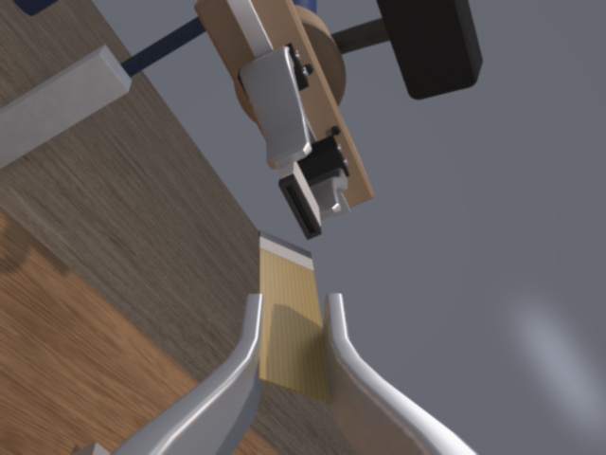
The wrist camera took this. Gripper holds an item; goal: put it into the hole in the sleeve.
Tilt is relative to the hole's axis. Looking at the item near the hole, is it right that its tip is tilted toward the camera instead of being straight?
Yes
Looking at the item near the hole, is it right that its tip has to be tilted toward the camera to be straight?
No
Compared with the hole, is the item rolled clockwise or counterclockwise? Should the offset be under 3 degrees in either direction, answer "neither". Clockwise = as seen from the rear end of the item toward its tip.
counterclockwise
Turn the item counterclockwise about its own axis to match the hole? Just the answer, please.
no
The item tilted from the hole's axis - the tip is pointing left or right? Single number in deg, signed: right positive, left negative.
-3
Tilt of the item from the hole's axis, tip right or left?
left
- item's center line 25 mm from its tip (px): (289, 293)
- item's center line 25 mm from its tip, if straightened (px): (283, 287)
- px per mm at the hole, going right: 3.0
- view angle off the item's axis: 32 degrees
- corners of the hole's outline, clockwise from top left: (285, 187), (291, 185), (315, 232), (309, 234)
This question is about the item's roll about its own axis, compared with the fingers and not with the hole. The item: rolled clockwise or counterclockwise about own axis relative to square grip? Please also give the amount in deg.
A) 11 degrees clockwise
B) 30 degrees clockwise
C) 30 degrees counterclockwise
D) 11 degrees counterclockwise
B
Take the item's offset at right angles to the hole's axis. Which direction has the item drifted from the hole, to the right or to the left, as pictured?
It has drifted to the left.
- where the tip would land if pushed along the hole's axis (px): (285, 220)
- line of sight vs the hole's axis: 25 degrees
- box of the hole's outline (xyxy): [285, 185, 315, 234]
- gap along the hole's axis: 15.6 mm
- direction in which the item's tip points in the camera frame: [-0.08, -0.52, 0.85]
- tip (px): (285, 242)
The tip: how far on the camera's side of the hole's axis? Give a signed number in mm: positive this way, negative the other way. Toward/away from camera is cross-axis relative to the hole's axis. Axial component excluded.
-3.5
